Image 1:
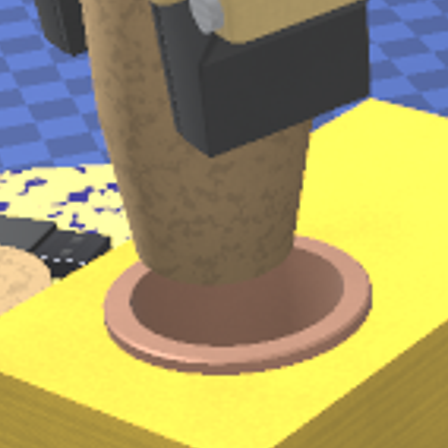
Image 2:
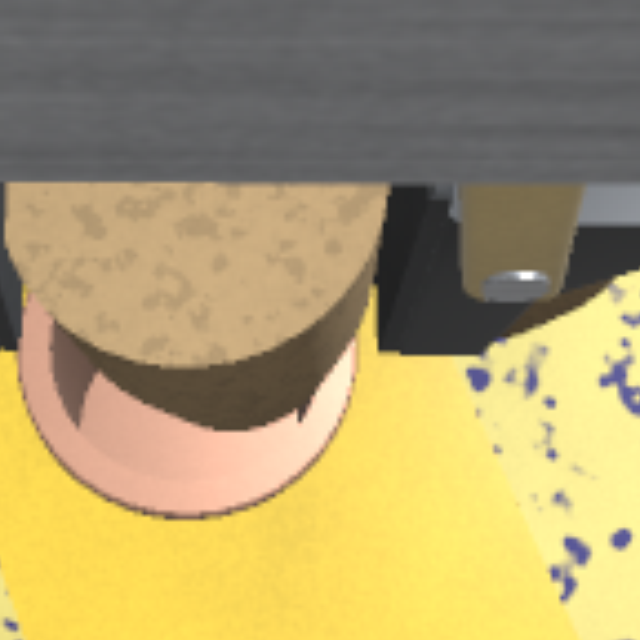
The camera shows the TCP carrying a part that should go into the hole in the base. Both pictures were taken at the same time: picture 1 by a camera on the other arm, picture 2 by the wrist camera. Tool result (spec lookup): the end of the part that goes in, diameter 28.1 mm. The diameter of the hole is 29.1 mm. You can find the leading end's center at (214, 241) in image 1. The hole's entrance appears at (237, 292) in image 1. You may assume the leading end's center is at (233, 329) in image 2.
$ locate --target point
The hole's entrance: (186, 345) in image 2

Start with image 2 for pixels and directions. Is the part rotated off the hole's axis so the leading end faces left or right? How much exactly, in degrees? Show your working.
Leading end at (233, 329)
30 mm back along its center line: (205, 230)
If it were straight, that would be at (241, 231)
The difference has a component of 35.6 px left
At about 12.02 px/mm, that's 35.6 / 12.02 = 3.0 mm
Its rear end leans asin(3.0 / 30) = 6° that way, so its leading end points right
So: 6° right
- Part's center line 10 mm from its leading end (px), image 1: (210, 176)
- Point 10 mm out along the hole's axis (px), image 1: (230, 225)
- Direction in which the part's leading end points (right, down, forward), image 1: [0.01, 0.76, 0.65]
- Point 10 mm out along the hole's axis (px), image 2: (185, 319)
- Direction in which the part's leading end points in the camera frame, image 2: [0.12, 0.30, 0.95]
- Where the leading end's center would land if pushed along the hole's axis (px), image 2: (232, 343)
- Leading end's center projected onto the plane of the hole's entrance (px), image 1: (218, 278)
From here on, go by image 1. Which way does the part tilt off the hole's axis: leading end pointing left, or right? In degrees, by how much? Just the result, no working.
2° left
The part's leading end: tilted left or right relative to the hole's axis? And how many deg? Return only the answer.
2° left
